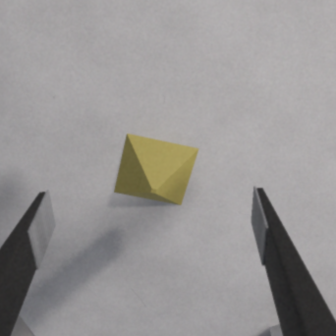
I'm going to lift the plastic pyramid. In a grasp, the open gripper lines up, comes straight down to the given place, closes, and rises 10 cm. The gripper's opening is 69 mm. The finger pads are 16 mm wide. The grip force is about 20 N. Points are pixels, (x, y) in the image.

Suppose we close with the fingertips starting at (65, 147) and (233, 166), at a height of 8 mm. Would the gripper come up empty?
Yes.
